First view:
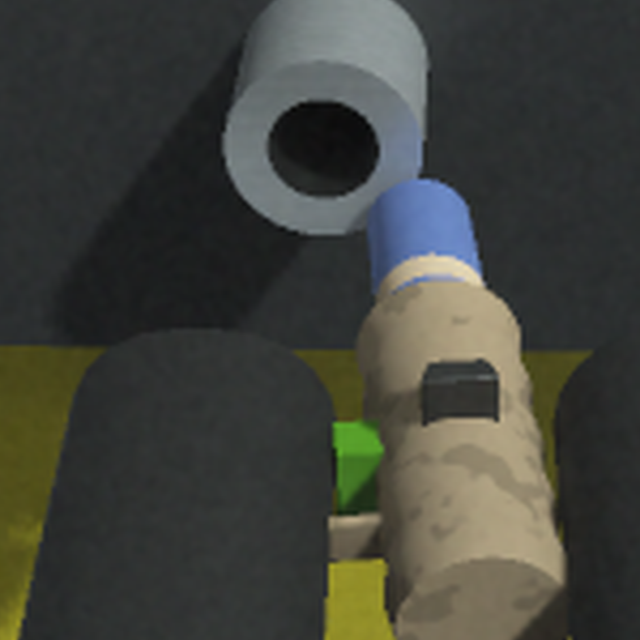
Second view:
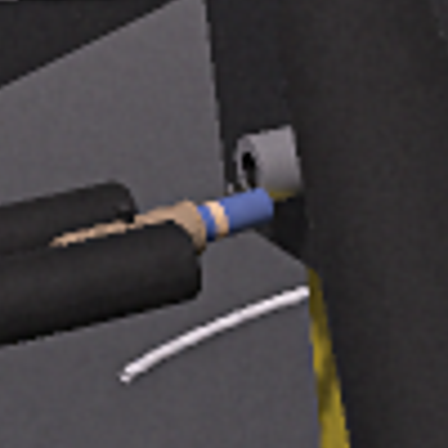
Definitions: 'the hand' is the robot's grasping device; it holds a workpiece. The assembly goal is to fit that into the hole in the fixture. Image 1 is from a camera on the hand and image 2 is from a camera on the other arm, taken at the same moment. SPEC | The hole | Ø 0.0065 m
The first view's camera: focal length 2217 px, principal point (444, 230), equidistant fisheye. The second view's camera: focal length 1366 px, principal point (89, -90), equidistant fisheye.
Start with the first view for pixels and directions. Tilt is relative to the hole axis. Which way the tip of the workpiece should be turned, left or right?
It should be turned to the right.
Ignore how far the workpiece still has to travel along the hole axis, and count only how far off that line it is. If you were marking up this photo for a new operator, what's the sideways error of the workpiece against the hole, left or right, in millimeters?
Right, 5.9 mm
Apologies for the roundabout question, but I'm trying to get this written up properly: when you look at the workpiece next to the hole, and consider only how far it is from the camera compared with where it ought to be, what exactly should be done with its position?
Move it closer to the camera
